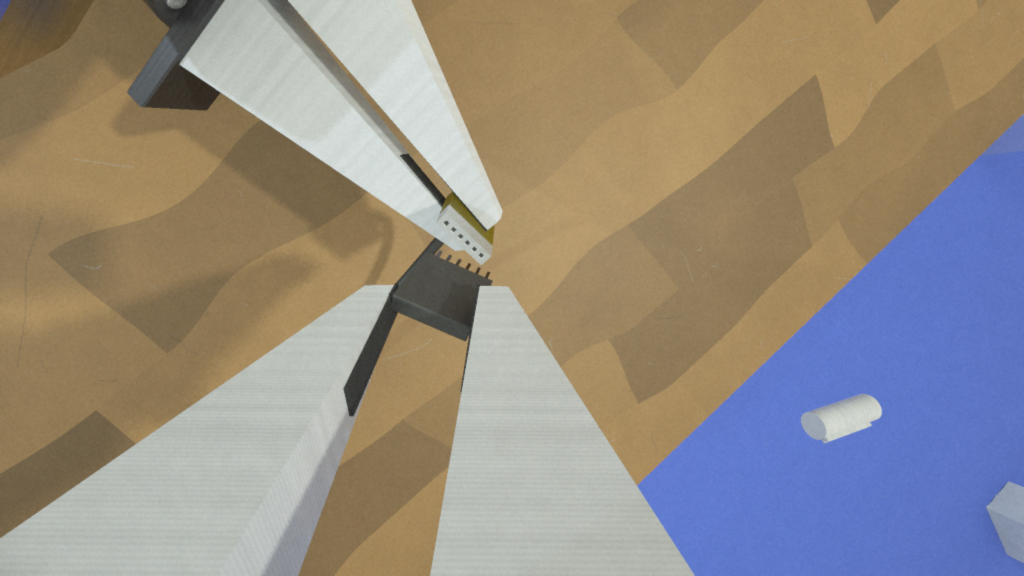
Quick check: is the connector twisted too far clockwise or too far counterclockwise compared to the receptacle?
counterclockwise

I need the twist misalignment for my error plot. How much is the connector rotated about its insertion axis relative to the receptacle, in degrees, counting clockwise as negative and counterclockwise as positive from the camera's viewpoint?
25°

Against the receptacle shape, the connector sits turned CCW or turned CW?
CCW

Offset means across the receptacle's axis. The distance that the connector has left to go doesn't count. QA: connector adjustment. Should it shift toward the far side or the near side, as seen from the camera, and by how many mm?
Near side, 0.9 mm

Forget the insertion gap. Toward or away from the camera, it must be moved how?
Toward the camera

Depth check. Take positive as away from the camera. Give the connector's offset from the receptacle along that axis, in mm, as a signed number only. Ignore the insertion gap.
+0.9

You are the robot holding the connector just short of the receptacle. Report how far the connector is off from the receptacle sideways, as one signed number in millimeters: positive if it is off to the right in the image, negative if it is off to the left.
+1.5 mm

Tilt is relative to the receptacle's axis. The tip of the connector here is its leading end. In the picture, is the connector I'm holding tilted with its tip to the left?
No

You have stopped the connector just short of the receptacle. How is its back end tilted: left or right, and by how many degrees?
Left, 9°

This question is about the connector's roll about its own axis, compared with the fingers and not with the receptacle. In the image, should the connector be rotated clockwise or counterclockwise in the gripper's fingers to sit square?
counterclockwise

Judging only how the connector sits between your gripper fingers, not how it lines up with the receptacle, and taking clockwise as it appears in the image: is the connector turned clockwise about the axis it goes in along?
Yes
